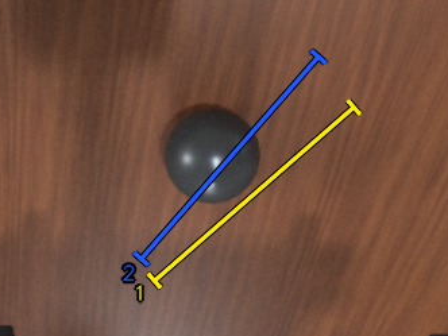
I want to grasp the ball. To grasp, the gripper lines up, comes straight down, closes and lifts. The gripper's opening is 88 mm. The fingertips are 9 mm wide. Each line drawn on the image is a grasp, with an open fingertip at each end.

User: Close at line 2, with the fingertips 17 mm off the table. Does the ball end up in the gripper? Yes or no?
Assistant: Yes
